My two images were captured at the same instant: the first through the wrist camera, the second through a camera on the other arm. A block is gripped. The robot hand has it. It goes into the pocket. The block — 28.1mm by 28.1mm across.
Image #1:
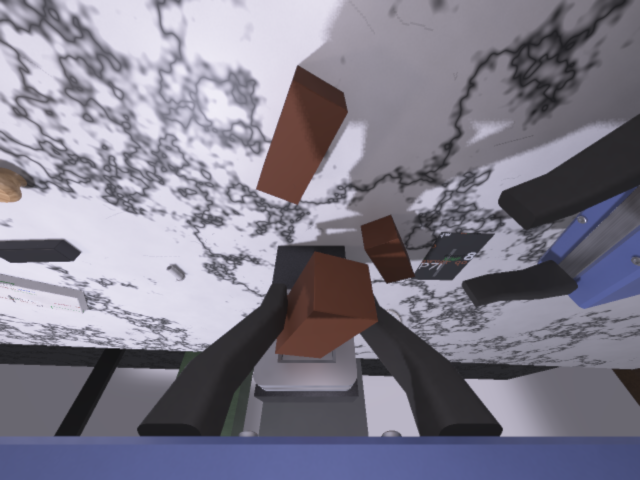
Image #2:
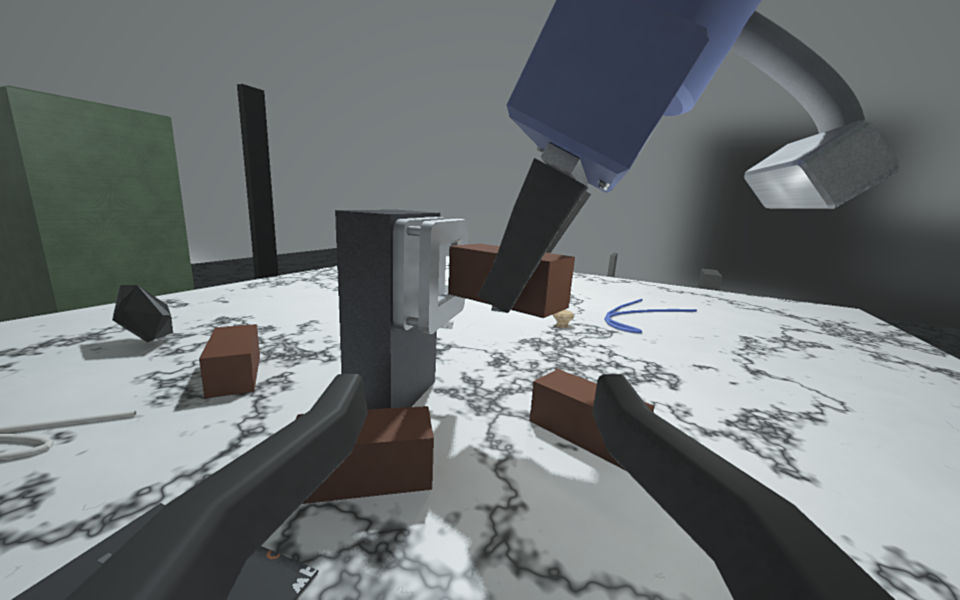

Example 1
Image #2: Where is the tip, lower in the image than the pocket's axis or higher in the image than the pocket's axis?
higher

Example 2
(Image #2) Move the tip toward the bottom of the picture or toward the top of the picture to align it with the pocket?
down
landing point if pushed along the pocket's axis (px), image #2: [453, 266]
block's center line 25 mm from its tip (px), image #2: [497, 274]
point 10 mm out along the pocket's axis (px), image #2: [466, 272]
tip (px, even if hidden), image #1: [299, 331]
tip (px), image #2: [463, 267]
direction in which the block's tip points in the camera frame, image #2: [-0.78, -0.20, 0.59]
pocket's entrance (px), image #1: [307, 332]

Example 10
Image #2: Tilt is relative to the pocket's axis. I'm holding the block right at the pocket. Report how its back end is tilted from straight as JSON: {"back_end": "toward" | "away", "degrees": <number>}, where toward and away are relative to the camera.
{"back_end": "toward", "degrees": 21.4}

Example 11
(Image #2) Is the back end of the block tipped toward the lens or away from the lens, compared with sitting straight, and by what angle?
Toward the lens, 21.4°
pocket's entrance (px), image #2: [450, 271]
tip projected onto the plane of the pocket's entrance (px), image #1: [300, 335]
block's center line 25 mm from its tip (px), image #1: [313, 317]
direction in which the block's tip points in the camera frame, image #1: [-0.37, 0.61, 0.70]
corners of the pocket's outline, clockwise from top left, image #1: [286, 309], [331, 309], [332, 359], [280, 359]
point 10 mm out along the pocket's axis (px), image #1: [307, 327]
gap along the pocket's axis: 6.8 mm

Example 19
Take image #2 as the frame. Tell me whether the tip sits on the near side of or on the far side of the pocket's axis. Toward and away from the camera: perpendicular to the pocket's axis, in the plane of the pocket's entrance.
far side

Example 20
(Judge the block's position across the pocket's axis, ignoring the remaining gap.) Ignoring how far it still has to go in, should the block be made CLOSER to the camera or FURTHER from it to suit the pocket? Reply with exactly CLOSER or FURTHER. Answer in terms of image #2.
CLOSER
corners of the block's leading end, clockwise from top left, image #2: [449, 246], [479, 244], [476, 286], [447, 293]

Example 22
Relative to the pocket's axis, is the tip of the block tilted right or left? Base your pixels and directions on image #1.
left

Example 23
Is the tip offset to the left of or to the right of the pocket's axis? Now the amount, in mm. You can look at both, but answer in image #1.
5.1 mm left
